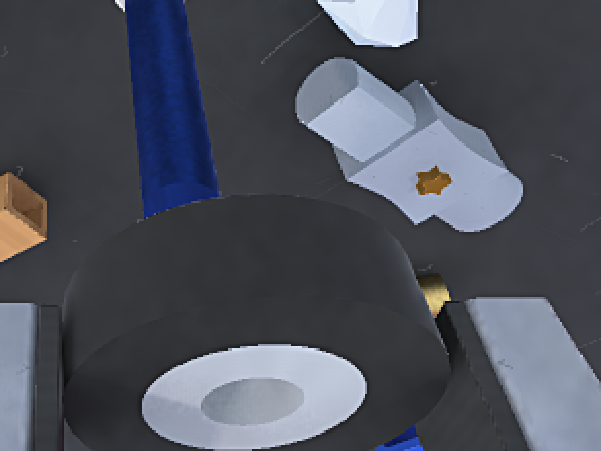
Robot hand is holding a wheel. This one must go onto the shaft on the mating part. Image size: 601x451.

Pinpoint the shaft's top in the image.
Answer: (182, 208)

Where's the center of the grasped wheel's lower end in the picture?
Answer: (232, 299)

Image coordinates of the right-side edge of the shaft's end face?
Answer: (222, 203)

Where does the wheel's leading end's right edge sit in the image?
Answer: (407, 277)

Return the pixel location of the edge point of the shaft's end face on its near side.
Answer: (177, 183)

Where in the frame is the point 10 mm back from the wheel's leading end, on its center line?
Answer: (251, 400)

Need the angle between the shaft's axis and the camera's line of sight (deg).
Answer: 51.0°

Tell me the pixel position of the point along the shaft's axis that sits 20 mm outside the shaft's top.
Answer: (206, 384)

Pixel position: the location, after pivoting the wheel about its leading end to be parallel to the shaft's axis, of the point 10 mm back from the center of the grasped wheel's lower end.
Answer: (251, 400)

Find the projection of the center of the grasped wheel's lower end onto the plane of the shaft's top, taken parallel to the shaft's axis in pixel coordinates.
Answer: (215, 206)
